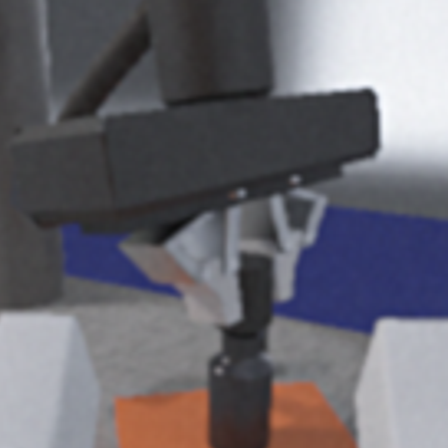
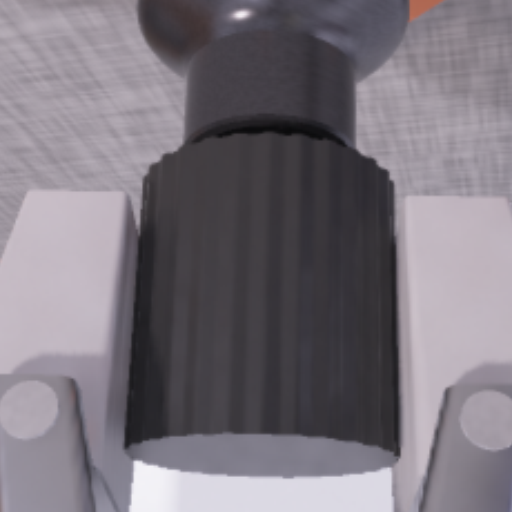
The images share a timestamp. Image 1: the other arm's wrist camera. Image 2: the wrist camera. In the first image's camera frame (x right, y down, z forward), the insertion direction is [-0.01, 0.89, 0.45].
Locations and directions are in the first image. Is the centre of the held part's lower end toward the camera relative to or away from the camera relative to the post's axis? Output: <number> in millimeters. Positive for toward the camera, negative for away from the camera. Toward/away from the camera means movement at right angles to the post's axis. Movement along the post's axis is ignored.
0.0
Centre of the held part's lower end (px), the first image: [242, 322]
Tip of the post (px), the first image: [241, 329]
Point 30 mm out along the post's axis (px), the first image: [244, 259]
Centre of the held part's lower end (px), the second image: [268, 192]
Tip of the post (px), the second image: [268, 159]
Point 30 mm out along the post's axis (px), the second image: [261, 460]
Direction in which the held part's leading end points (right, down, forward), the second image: [0.03, -0.94, 0.33]
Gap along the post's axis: 3.5 mm
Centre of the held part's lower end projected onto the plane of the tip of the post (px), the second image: [269, 159]
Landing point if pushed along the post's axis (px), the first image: [242, 330]
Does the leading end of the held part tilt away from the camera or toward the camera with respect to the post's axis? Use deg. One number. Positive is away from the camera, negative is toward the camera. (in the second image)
0
